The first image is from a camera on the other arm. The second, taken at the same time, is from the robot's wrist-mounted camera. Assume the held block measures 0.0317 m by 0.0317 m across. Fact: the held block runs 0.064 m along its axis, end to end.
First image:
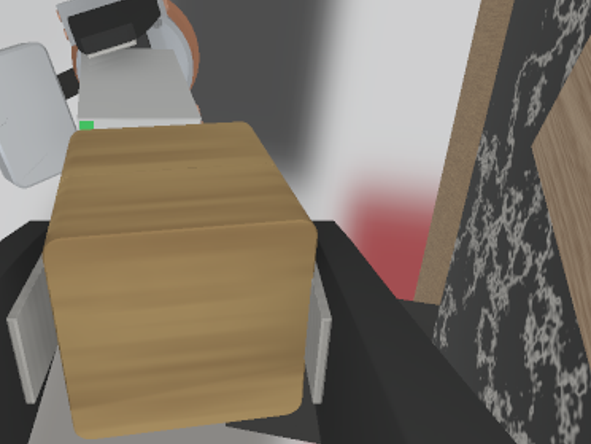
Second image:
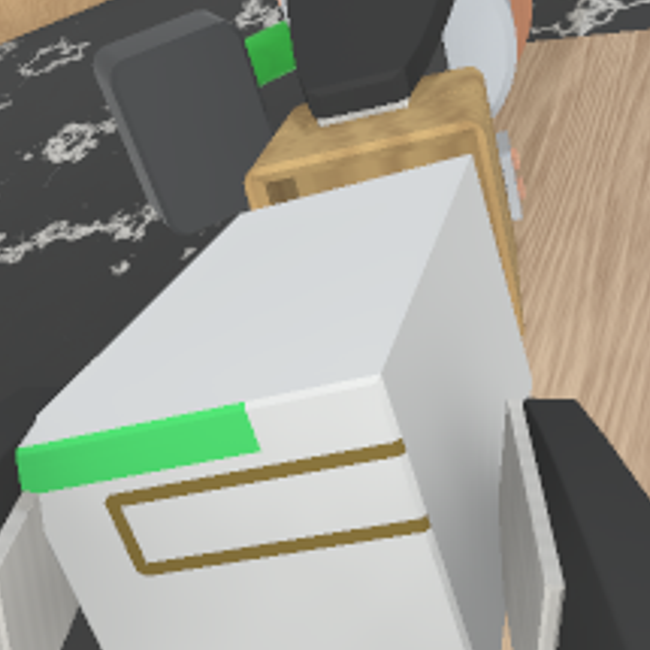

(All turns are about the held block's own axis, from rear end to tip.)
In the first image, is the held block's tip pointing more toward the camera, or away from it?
toward
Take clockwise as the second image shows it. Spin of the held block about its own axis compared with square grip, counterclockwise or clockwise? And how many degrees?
counterclockwise, 18°
